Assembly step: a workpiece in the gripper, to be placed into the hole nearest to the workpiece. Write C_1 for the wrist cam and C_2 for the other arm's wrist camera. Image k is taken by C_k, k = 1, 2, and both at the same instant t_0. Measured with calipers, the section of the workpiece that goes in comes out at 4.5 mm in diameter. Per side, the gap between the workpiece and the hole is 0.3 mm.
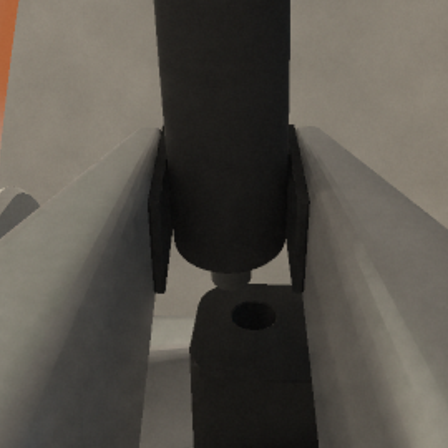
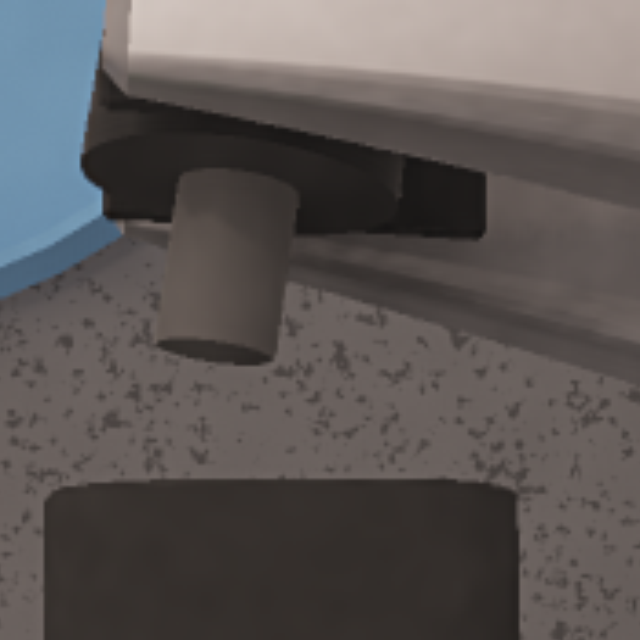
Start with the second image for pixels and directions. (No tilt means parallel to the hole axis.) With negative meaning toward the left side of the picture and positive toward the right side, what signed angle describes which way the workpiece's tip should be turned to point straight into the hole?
+8°
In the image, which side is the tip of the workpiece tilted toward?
Left
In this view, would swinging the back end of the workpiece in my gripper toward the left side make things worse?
No
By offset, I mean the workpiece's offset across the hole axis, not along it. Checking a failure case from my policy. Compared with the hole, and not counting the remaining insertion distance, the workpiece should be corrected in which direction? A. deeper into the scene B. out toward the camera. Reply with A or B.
A
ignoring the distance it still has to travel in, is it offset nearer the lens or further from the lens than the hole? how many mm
nearer the lens, 3 mm
